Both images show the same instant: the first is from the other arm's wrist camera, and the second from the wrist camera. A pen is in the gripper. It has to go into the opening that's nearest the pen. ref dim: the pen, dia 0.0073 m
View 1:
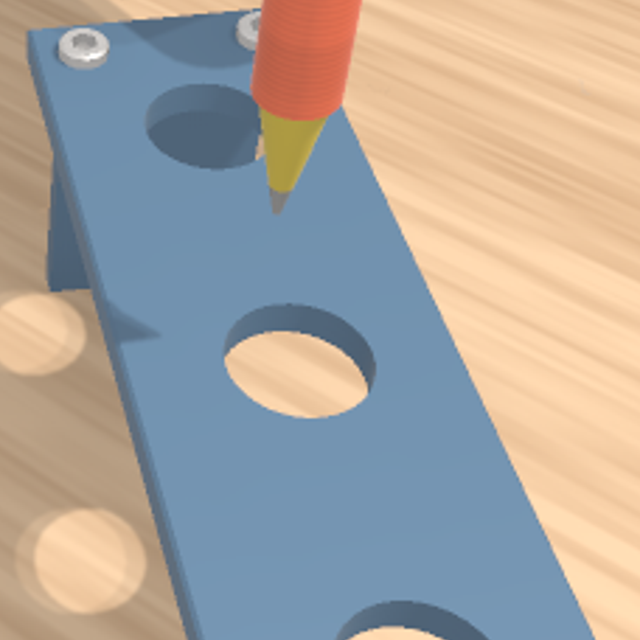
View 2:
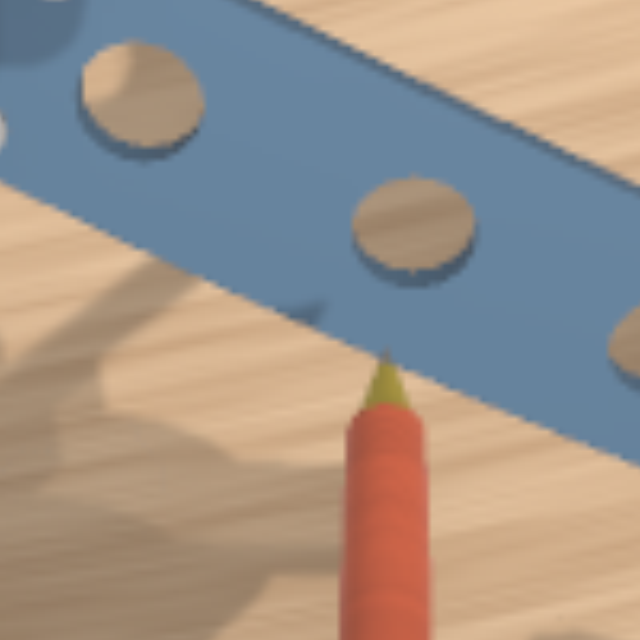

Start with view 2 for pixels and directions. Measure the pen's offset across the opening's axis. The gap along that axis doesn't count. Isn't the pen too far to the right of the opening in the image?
No
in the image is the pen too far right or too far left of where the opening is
too far left
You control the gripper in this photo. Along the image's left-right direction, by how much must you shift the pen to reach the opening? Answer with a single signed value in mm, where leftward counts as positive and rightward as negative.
-3.1 mm
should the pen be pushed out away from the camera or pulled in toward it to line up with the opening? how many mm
pulled in toward the camera, 3.3 mm
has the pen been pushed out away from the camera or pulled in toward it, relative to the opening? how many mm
pushed out away from the camera, 3.3 mm
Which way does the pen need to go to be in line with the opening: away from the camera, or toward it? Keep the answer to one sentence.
It needs to go toward the camera.
